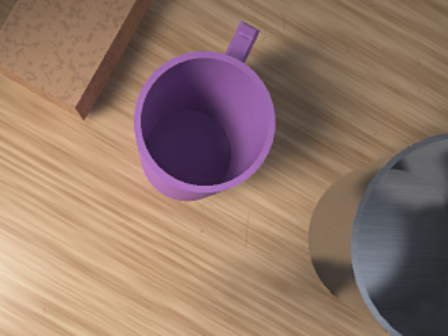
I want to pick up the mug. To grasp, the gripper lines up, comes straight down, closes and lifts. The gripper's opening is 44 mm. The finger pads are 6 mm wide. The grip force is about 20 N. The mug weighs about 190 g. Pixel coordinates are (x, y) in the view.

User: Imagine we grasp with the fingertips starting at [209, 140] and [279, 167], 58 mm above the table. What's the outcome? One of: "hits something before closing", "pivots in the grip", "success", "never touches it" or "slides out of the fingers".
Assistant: success
